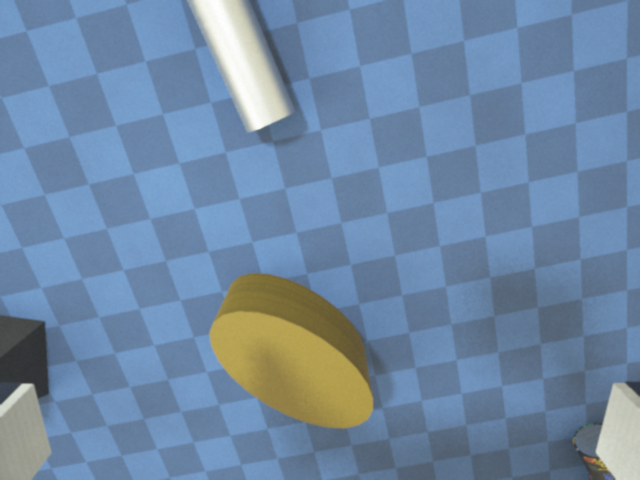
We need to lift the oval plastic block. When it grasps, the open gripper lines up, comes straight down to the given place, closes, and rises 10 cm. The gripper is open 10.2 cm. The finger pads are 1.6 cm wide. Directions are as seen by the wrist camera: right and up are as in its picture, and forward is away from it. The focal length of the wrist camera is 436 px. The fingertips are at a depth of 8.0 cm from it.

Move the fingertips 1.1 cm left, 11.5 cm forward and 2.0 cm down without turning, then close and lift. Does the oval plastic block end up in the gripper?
Yes.

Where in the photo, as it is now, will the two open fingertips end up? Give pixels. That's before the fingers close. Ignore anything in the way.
(182, 357) and (410, 356)

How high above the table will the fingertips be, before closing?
1.9 cm
